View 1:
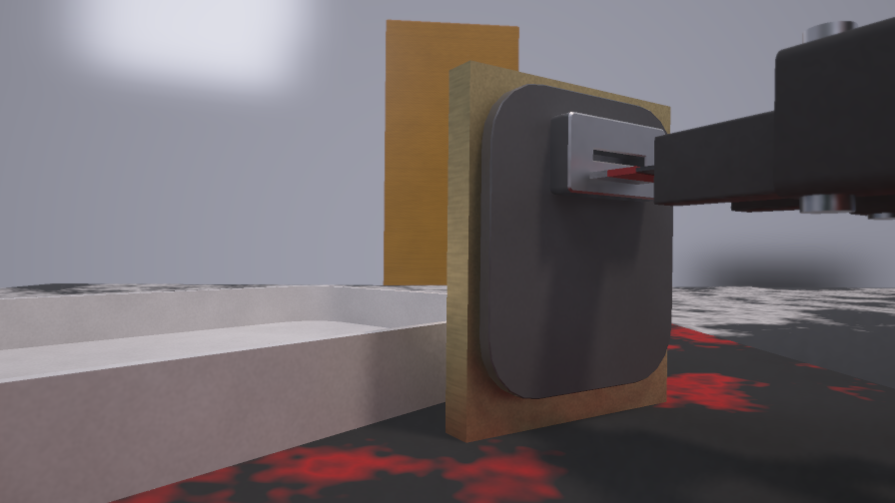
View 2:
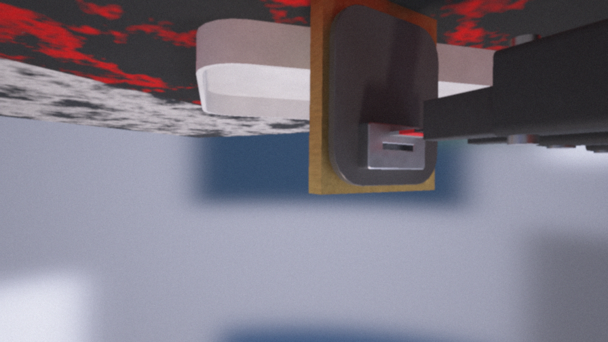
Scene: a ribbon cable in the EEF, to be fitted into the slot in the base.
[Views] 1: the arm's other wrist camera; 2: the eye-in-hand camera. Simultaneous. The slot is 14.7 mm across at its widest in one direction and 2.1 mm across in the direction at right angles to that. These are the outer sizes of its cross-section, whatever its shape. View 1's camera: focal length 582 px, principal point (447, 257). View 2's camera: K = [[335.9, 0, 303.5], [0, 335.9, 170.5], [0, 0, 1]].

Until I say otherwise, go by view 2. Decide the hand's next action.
Swing the ribbon cable's back end 2° away from the viewer, pivoting on its tip. Move the ribbon cable 3.9 mm toward the bottom of the picture and 2.7 mm toward the viewer. Then slide it straight in.
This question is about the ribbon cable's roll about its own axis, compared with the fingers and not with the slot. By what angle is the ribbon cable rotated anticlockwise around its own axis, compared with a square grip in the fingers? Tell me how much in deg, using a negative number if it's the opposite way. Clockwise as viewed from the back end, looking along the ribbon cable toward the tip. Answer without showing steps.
0
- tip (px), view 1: (614, 178)
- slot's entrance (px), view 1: (620, 158)
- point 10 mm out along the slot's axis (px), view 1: (665, 151)
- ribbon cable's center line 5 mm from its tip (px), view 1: (636, 176)
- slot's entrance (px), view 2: (399, 147)
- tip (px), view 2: (405, 135)
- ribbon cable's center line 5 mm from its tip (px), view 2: (416, 133)
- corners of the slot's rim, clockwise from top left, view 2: (383, 142), (413, 145), (413, 151), (383, 149)
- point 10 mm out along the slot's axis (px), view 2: (424, 145)
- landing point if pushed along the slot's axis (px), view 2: (403, 135)
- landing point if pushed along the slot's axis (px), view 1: (612, 178)
